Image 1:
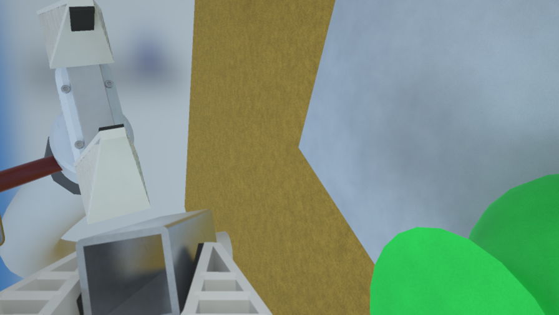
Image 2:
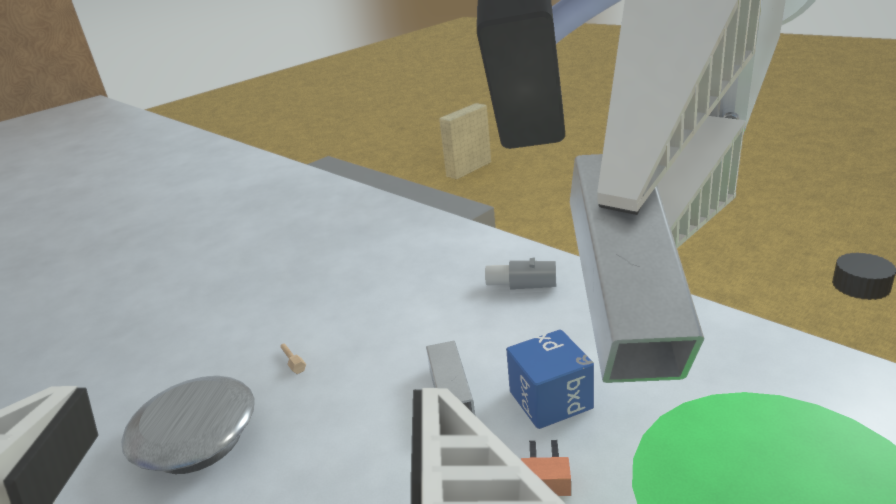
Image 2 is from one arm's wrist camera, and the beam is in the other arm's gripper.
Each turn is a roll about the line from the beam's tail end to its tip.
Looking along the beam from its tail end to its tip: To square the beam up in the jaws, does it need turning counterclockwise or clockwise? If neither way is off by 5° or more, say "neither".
Clockwise
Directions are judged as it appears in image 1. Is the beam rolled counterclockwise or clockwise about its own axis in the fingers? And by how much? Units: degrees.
Counterclockwise, 10°
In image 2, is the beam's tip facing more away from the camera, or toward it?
Toward
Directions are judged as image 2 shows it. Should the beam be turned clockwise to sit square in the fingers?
No
